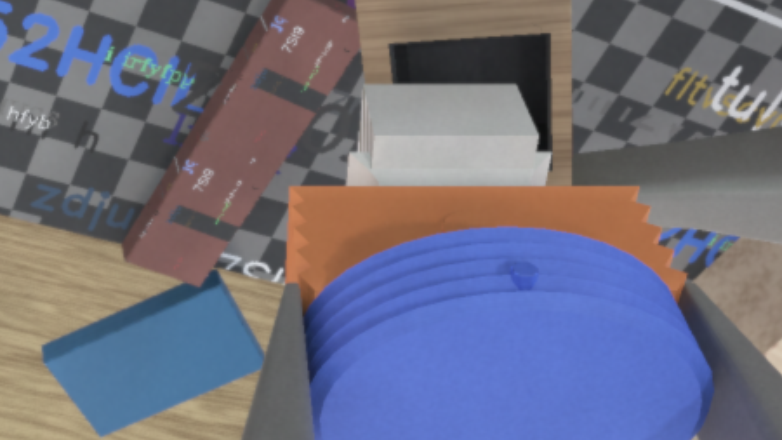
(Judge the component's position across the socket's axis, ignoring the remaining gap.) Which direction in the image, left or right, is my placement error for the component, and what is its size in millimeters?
Left, 6.8 mm
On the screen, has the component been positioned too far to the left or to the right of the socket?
It has been positioned too far to the left.
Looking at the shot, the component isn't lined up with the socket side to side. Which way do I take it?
Right
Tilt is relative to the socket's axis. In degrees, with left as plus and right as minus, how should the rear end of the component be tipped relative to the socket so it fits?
+13°
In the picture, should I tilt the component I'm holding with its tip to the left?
No
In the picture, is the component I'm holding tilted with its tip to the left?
Yes
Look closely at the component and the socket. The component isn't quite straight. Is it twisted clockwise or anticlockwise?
clockwise
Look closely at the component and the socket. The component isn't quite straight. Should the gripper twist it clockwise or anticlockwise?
anticlockwise
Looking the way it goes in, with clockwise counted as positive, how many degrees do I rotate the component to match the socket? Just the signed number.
-11
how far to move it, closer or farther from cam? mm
closer, 2.6 mm
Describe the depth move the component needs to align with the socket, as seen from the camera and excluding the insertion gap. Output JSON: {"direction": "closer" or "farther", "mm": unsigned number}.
{"direction": "closer", "mm": 2.6}
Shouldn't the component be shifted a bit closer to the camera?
Yes
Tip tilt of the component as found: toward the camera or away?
As found, the tip is tilted 3° away from the camera.
